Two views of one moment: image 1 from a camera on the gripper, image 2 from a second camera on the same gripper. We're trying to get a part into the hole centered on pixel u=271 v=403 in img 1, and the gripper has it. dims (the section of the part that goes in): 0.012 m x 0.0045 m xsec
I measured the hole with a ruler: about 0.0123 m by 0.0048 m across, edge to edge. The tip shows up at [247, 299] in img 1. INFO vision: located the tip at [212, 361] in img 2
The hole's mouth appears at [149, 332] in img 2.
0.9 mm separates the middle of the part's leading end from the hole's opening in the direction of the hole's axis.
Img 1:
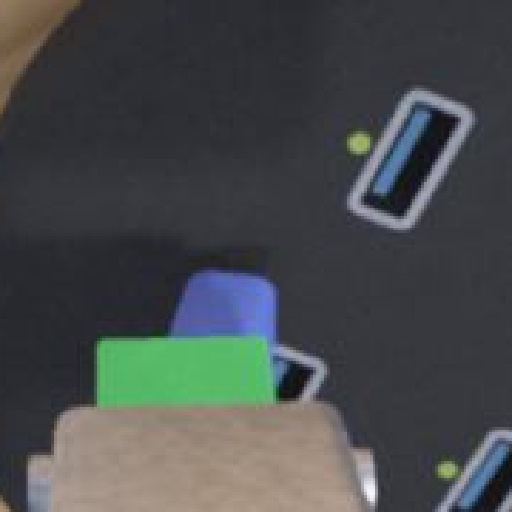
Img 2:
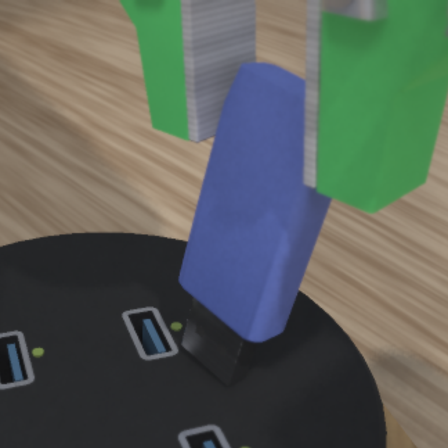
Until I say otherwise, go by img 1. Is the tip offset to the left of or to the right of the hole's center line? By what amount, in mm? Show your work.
Tip at [247, 299], hole at [271, 403]
Gap along the axis ≈ 0.9 mm
Pushed straight in, it lands at [248, 294]
Its miss has a component of 28.2 px left
Scale that way ≈ 9.84 px/mm
Offset = 28.2 / 9.84 = 2.9 mm
Answer: Left, 2.9 mm
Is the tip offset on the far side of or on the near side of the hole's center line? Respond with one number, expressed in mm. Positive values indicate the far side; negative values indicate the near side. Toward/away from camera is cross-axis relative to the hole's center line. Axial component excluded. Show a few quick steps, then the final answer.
Img 1: tip at [247, 299], hole at [271, 403]
Img 2: tip at [212, 361], hole at [149, 332]
Let g be the gap along the axis, d the offset away from img 1's camera, and s the offset to the right in img 1
s ≈ -2.9 mm
In img 1 it looks -10.3 mm out along the axis: 0.61 g + 0.79 d + 0.01 s = -10.3
In img 2 it looks 10.9 mm across the axis (right is positive): -0.64 d - 0.77 s = 10.9
Solving: g = 0.7 mm, d = -13.5 mm
Answer: -13.5
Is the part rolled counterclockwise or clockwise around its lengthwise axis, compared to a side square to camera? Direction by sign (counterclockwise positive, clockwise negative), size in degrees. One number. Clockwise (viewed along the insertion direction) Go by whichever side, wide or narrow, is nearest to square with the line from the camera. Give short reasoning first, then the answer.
Across its tip, its midline runs from [225, 297] to [270, 301]
Square to the camera, that would run from [226, 292] to [269, 305]
So it's rolled about 13° counterclockwise
Answer: 13
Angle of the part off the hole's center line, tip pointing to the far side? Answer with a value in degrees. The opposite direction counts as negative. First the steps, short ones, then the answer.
Tip at [247, 299]
10 mm back along its center line: [232, 349]
If it were straight, that would be at [244, 358]
The difference has a component of 8.4 px to the near side
At about 8.53 px/mm, that's 8.4 / 8.53 = 1.0 mm
Its back end leans asin(1.0 / 10) = 6° that way, so its tip points to the far side
Answer: 6
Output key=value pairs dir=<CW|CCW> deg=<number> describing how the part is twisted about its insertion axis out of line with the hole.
dir=CCW deg=22
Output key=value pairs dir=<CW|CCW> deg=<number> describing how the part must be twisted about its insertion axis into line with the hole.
dir=CW deg=22
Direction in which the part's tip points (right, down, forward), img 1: [0.20, -0.50, 0.85]
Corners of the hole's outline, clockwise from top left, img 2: [127, 314], [151, 310], [172, 351], [146, 356]
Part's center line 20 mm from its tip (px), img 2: [242, 264]
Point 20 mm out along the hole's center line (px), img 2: [152, 236]
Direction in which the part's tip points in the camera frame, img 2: [-0.28, 0.75, 0.60]
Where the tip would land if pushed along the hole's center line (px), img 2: [212, 365]
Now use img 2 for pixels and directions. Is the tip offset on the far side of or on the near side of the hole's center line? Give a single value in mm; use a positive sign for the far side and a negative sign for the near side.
-8.1
